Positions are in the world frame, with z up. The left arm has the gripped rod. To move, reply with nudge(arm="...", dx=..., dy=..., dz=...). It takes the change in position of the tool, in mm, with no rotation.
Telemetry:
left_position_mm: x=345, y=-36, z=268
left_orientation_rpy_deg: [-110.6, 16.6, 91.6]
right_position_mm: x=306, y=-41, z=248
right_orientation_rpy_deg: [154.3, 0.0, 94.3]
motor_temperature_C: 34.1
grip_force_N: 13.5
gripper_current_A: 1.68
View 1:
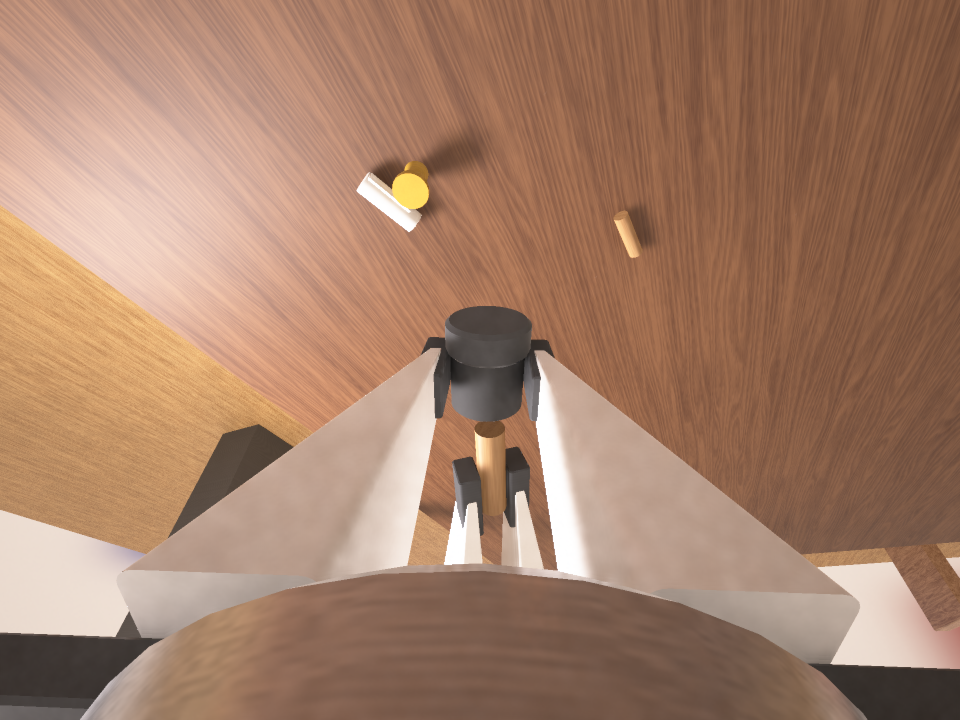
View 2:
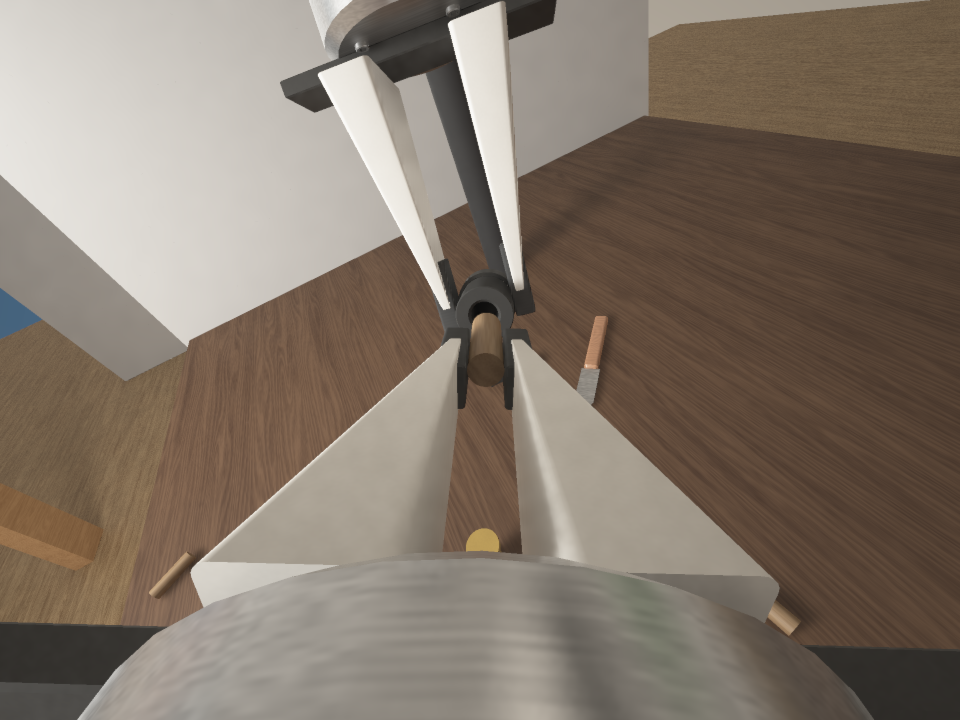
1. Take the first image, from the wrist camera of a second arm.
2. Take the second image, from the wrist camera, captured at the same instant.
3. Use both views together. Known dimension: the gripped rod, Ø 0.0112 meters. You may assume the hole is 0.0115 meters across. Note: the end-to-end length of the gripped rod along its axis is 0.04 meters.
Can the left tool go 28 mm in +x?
nudge(arm="left", dx=28, dy=0, dz=0)
